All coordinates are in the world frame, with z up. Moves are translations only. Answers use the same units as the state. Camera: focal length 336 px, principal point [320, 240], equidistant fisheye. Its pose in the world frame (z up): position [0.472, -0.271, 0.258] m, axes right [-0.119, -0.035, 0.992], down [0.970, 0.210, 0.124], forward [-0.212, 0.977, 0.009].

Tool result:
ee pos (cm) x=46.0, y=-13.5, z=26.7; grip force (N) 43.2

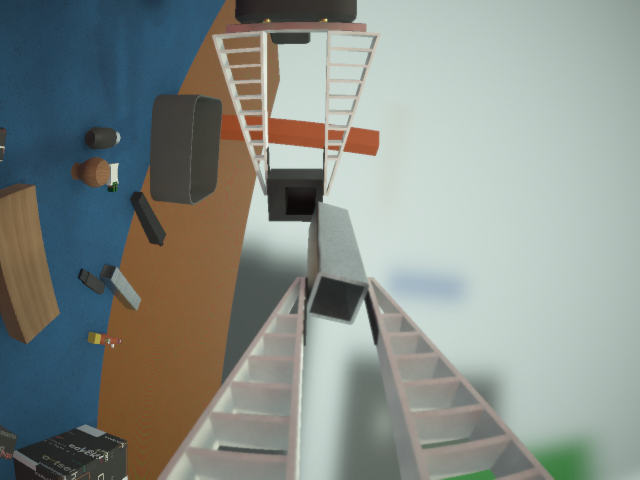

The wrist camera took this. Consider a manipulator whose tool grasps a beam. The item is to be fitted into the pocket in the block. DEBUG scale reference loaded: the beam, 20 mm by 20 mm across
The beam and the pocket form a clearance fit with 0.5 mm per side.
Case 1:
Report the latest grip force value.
43.2 N
